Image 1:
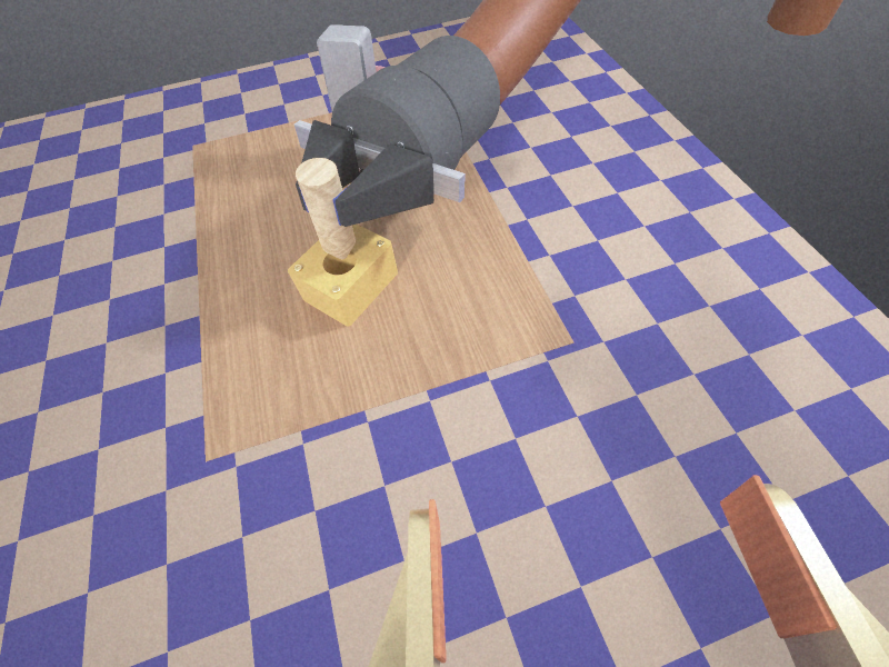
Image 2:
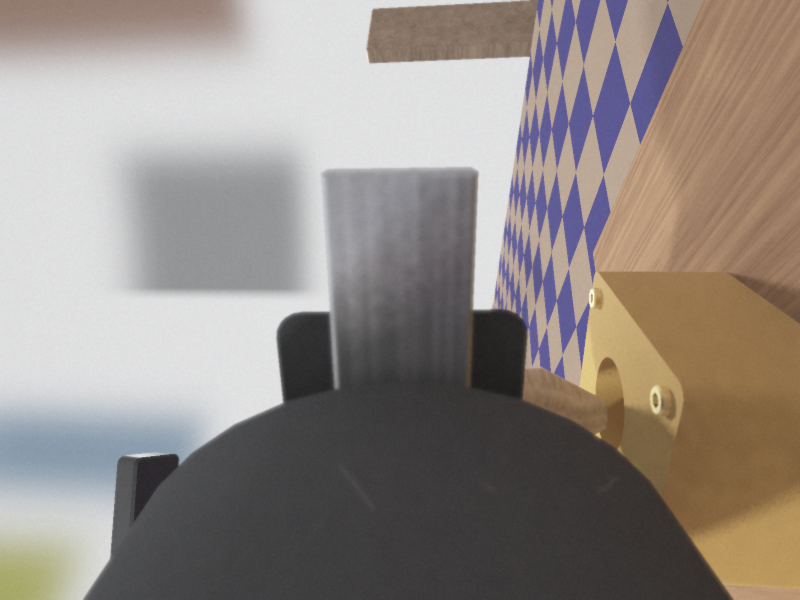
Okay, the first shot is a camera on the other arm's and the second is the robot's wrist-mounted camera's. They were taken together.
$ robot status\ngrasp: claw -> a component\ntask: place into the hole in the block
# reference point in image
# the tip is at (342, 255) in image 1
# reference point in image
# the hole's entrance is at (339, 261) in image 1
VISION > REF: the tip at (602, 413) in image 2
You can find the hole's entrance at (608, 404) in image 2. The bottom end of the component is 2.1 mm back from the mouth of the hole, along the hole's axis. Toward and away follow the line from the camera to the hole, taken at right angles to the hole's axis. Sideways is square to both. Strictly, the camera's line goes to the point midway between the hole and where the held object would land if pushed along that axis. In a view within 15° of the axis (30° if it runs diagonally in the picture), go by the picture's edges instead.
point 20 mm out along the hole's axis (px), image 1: (330, 238)
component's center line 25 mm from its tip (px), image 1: (333, 225)
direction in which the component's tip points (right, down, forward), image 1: [0.01, 0.50, 0.87]
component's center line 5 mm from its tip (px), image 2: (578, 413)
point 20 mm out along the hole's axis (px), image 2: (514, 401)
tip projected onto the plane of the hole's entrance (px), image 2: (613, 413)
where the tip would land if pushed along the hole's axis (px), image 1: (343, 257)
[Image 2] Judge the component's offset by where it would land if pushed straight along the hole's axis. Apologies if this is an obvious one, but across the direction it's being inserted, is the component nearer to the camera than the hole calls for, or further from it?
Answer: nearer
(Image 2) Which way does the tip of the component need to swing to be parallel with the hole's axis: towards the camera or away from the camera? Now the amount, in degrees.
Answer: 1 degree away
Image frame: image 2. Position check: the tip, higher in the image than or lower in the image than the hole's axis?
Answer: lower
